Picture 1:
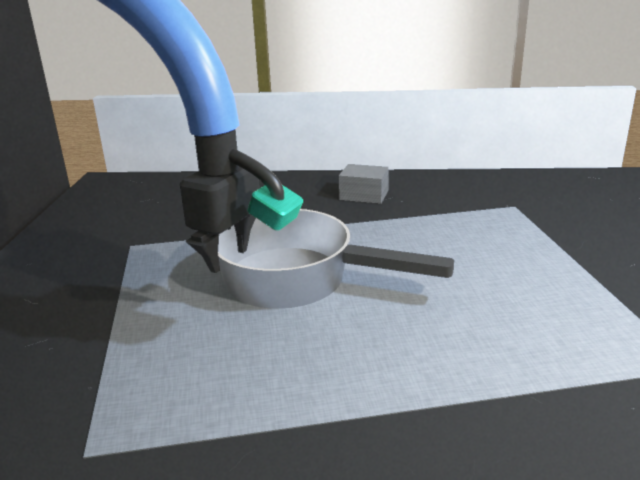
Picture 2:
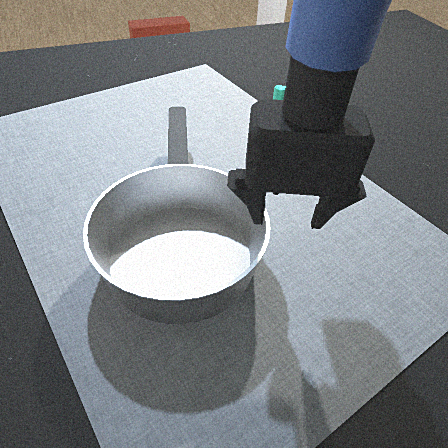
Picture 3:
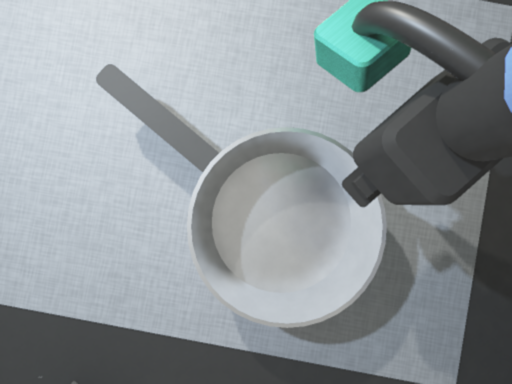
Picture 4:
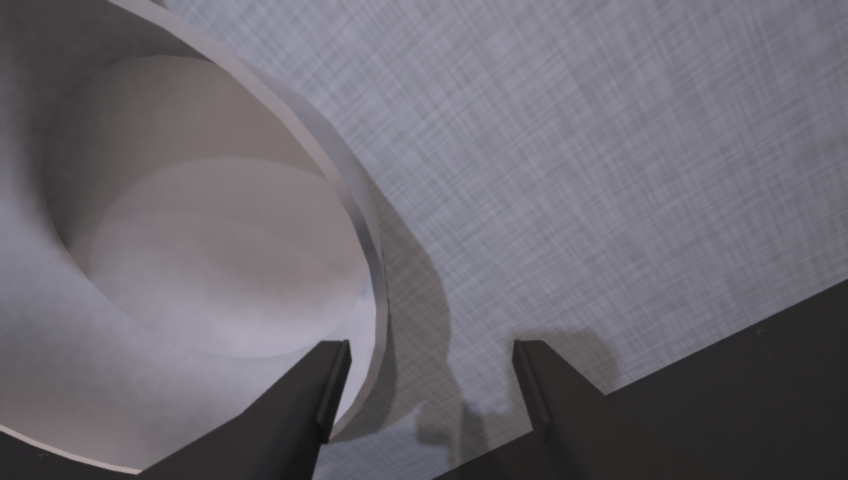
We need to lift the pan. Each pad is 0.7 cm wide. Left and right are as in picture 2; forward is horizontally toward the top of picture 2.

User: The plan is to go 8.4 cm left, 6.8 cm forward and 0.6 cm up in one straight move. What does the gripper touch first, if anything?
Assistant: Nothing
